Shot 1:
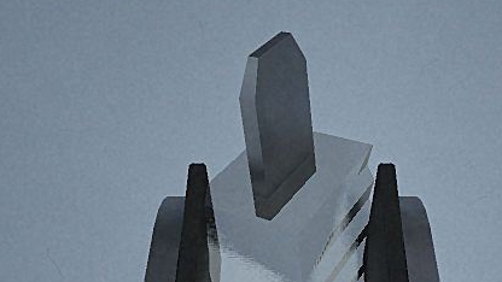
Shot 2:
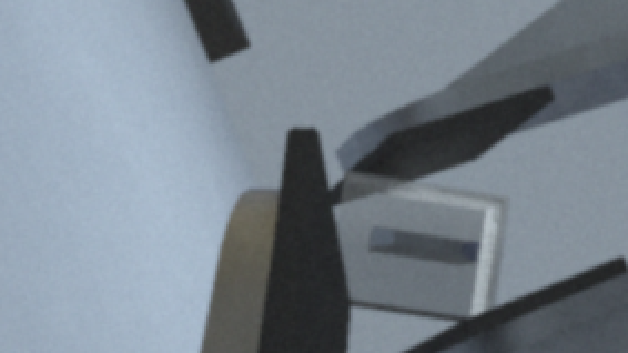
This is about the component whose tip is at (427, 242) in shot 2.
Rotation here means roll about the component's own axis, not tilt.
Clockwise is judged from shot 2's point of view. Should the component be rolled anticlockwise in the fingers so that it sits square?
Yes
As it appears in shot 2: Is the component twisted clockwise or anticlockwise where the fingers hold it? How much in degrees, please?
Clockwise, 31°
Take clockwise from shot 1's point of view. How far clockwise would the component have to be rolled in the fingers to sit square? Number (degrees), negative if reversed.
-31
